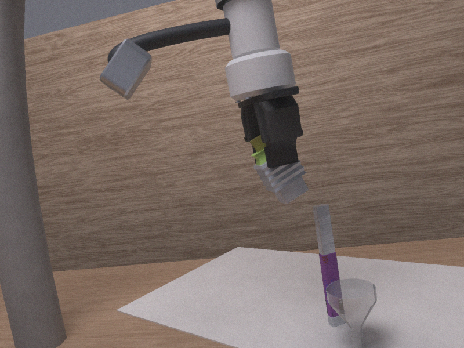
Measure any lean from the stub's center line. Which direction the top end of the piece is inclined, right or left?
It is inclined to the left.
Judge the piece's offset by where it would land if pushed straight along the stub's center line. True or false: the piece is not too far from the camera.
True
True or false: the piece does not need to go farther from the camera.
False
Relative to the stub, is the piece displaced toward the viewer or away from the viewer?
Toward the viewer
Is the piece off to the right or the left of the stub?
It's off to the left.
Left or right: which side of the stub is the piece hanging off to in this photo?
left
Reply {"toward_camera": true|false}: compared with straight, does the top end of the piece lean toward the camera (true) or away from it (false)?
{"toward_camera": true}
